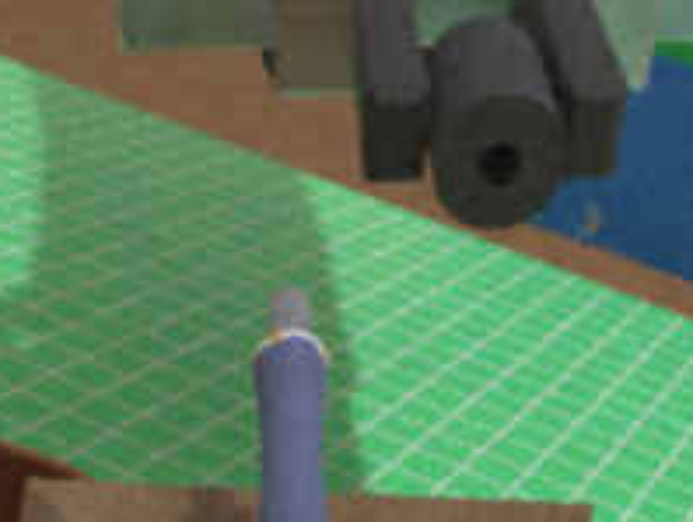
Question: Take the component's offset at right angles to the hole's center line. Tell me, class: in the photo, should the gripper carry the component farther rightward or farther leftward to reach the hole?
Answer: It should carry it farther rightward.
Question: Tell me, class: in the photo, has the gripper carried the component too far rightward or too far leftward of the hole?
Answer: It has carried it too far leftward.
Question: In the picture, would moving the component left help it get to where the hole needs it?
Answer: No
